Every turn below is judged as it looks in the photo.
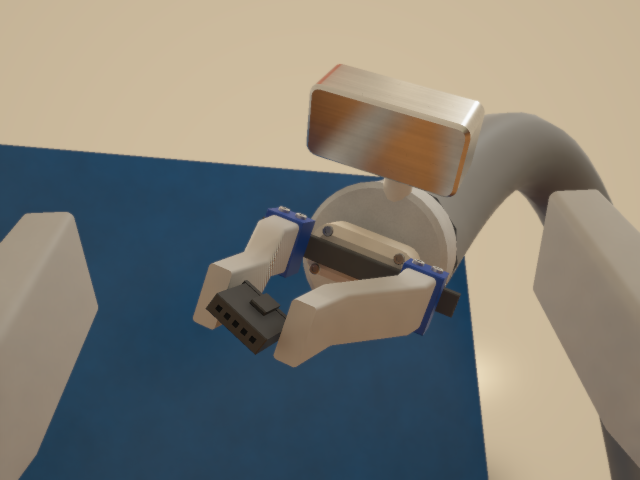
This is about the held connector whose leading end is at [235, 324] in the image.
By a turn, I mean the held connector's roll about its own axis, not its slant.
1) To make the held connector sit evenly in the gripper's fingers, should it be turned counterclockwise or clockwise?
counterclockwise

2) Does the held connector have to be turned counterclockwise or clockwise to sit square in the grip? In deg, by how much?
counterclockwise, 19°
